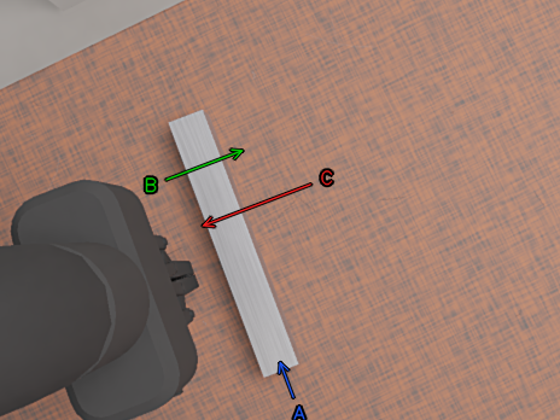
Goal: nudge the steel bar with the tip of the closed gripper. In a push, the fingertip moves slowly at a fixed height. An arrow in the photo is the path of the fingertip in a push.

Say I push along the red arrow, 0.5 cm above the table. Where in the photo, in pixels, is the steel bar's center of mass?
(235, 242)

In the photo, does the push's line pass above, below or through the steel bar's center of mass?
Above it

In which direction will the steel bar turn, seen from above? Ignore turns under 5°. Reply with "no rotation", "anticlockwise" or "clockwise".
anticlockwise
